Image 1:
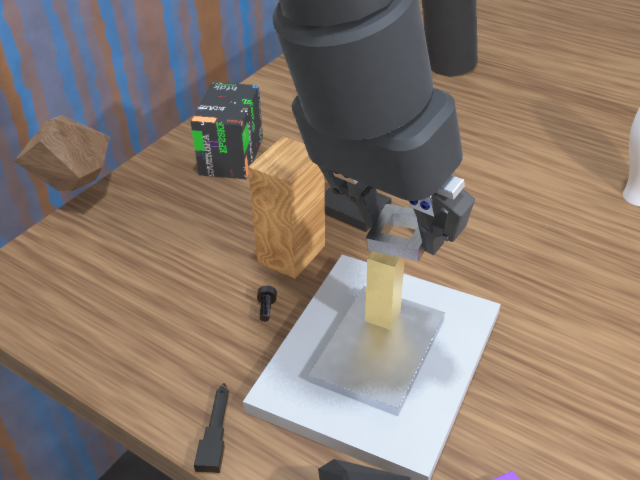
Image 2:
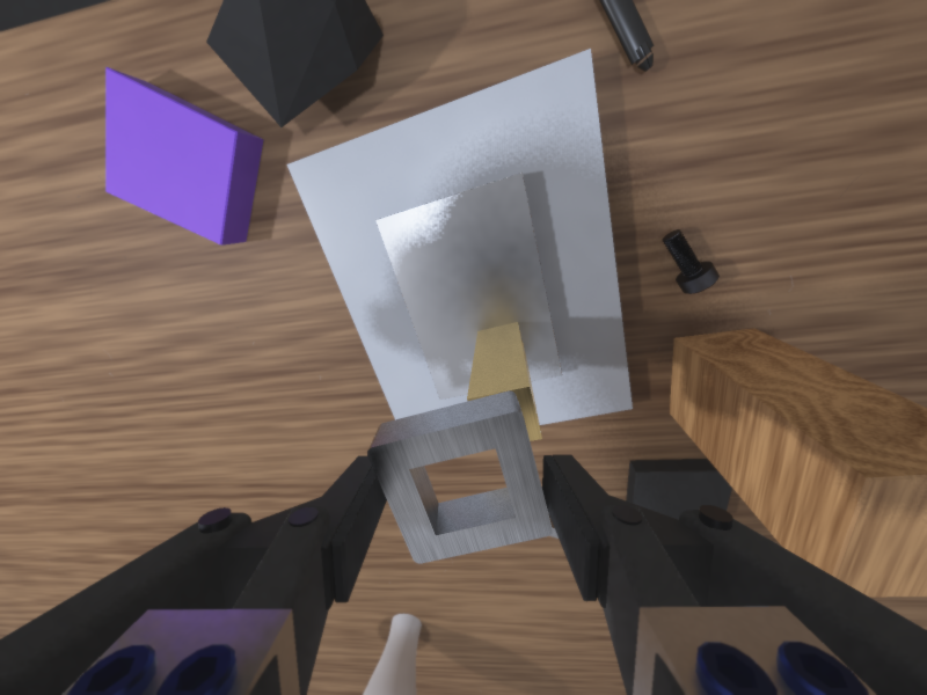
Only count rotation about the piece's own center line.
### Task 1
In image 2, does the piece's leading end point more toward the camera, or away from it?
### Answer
Away
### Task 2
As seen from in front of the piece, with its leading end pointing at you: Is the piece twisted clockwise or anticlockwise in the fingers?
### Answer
Clockwise
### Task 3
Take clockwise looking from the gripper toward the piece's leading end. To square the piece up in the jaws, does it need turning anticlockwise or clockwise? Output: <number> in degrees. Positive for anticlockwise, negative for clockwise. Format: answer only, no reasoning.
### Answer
-15.4
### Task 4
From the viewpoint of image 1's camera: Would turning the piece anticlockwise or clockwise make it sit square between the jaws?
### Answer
Clockwise
